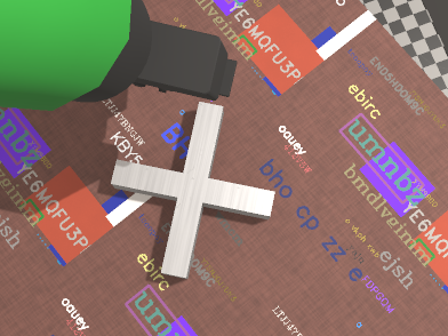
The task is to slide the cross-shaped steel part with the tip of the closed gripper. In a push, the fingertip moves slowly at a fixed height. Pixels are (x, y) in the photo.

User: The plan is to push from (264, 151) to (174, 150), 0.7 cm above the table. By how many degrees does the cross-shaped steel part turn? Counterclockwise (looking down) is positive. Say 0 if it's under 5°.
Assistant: 33
